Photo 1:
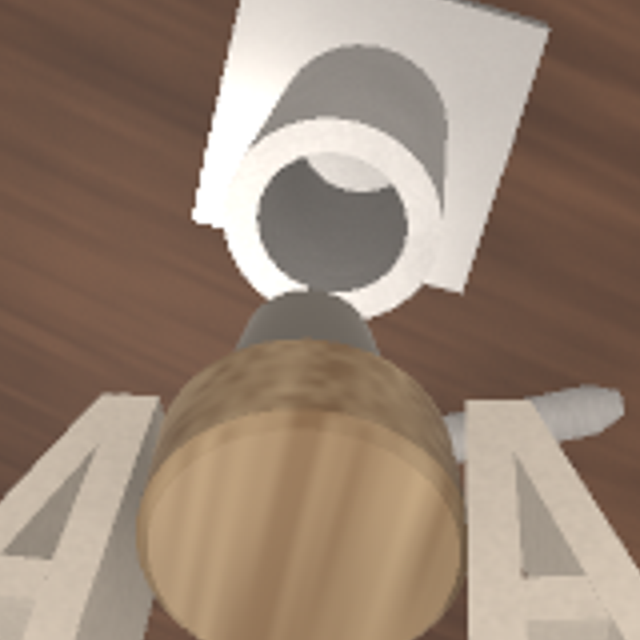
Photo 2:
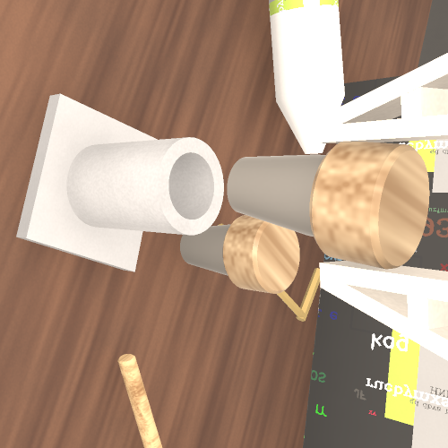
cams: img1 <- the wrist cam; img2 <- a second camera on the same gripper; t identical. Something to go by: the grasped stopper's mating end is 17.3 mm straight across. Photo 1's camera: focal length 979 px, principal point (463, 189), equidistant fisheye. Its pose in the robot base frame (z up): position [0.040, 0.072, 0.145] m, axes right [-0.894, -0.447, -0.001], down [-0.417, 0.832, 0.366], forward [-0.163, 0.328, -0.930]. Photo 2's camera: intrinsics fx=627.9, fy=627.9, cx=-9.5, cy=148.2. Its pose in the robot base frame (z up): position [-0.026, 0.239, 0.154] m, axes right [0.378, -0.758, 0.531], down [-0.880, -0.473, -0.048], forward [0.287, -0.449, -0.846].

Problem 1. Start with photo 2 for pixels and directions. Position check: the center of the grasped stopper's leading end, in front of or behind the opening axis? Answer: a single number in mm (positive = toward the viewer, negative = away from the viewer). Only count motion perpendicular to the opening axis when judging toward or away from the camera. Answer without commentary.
5.2
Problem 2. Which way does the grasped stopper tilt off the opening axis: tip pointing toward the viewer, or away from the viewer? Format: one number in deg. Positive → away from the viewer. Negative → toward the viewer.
-3.9
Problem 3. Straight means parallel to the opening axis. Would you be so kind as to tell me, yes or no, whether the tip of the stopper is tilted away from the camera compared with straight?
No
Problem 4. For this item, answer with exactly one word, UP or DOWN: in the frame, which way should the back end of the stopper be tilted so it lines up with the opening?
UP
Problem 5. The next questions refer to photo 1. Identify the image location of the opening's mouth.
(331, 224)
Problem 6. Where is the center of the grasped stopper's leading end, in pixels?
(308, 348)
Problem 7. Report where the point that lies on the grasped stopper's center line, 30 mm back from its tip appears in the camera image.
(303, 529)
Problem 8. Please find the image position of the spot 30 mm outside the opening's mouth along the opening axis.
(290, 359)
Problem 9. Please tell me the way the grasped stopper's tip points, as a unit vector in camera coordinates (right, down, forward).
[-0.13, -0.30, 0.94]
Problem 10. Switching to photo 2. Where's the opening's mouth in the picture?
(192, 186)
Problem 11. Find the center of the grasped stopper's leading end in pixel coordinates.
(243, 184)
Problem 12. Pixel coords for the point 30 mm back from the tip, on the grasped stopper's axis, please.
(383, 205)
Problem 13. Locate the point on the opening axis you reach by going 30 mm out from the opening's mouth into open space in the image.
(299, 186)
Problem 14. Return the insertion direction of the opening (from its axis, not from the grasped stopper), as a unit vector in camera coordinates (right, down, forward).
[-0.53, 0.05, 0.85]
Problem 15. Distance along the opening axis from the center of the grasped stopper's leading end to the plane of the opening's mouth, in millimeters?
19.4 mm
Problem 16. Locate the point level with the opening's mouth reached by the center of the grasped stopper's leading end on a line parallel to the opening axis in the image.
(178, 184)
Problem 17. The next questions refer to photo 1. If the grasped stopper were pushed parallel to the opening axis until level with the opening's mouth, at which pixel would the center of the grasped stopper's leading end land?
(331, 264)
